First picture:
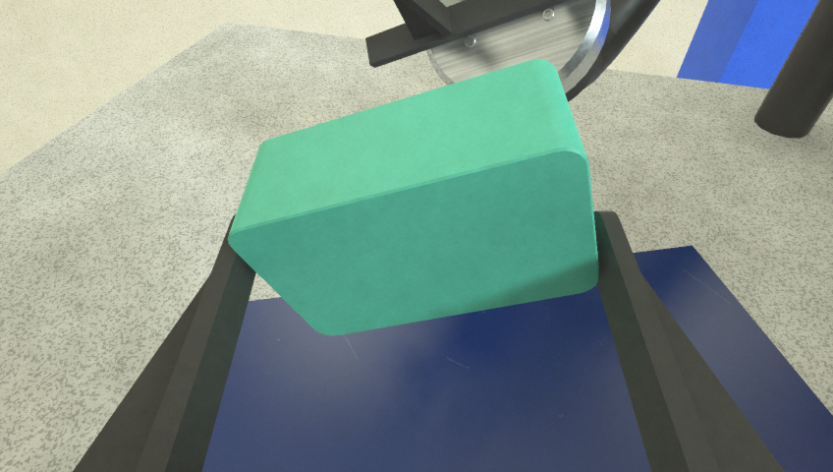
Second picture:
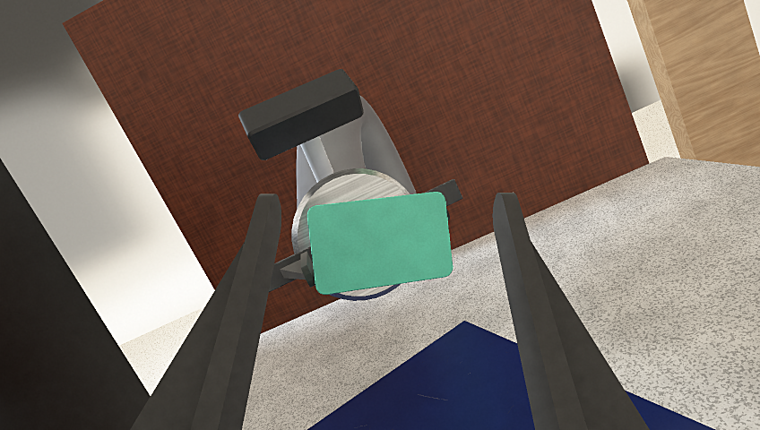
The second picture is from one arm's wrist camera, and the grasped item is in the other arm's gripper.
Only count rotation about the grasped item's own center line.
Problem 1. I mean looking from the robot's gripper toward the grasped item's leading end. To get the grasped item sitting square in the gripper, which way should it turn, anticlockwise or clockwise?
Clockwise
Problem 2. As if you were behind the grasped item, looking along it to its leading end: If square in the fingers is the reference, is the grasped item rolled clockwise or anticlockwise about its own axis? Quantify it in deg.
18° anticlockwise
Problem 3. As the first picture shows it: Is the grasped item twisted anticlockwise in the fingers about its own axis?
Yes
